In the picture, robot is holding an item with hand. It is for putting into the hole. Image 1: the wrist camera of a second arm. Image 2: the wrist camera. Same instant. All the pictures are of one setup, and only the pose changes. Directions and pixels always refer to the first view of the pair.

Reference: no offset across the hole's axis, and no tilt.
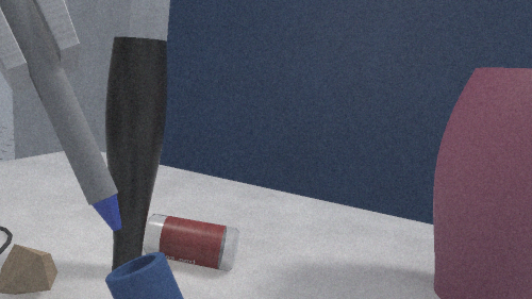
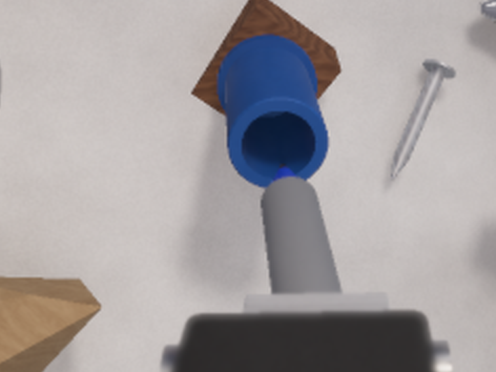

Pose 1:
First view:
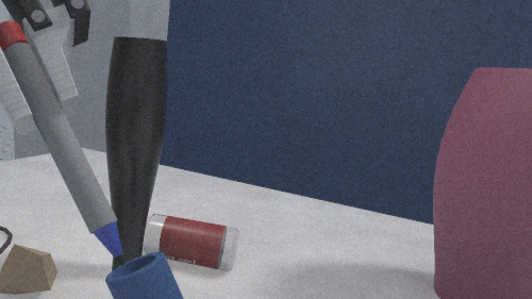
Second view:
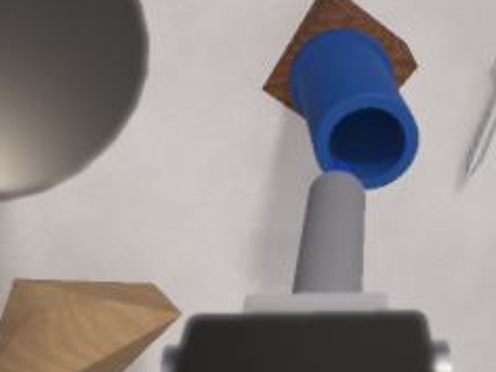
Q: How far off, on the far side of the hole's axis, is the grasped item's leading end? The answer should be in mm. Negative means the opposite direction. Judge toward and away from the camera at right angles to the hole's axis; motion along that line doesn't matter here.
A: +5.5
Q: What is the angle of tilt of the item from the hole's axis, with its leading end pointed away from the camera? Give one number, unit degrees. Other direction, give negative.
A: -10
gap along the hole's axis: 0.7 mm

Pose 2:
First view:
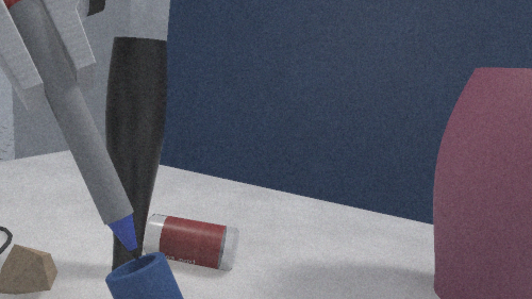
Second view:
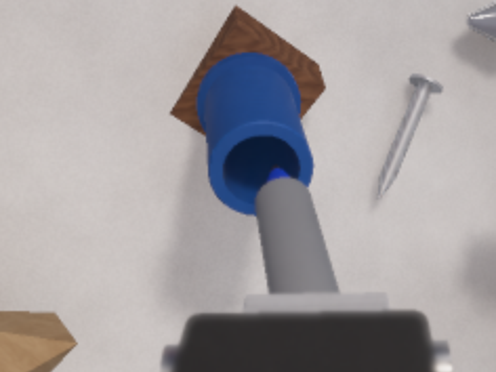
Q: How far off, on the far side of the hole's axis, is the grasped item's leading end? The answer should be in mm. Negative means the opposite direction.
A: -2.6
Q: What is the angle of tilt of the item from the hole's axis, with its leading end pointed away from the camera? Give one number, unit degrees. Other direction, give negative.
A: 0
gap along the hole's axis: 2.4 mm

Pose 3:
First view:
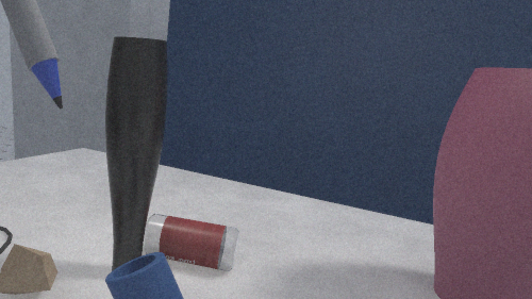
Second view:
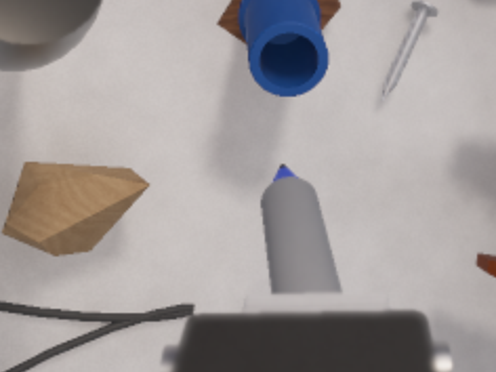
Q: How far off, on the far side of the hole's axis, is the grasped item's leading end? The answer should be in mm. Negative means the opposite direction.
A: +6.2
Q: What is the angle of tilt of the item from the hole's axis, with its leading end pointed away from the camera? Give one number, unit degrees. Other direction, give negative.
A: 0
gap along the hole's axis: 60.8 mm
